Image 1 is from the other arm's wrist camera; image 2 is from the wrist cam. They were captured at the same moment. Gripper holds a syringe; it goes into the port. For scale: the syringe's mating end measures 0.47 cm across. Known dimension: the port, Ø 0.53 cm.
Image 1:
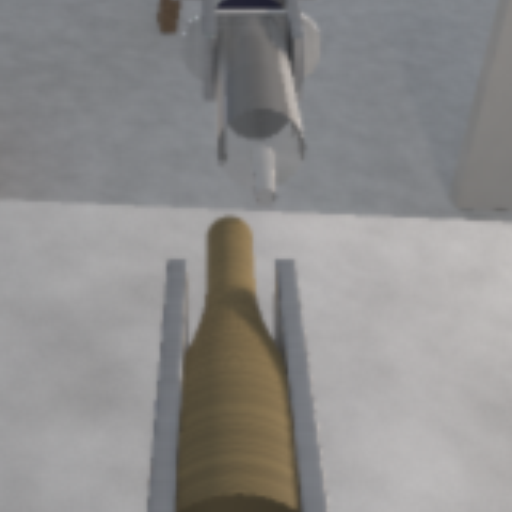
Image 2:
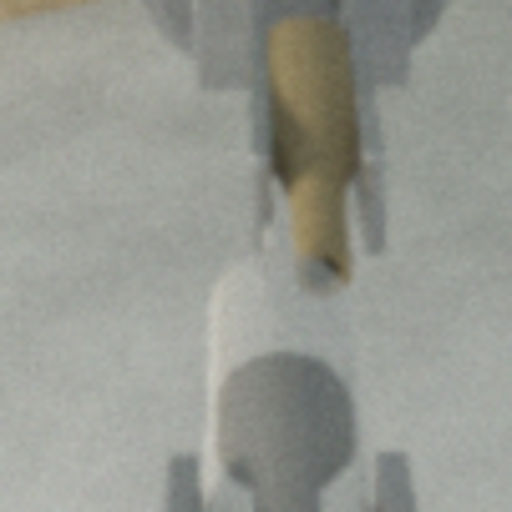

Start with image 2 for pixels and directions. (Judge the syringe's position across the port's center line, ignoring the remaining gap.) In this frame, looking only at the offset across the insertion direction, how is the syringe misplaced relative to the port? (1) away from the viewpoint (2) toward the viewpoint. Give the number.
2
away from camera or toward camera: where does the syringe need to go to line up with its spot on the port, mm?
away from camera, 7.7 mm
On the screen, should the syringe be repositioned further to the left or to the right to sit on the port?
It should be repositioned further to the right.
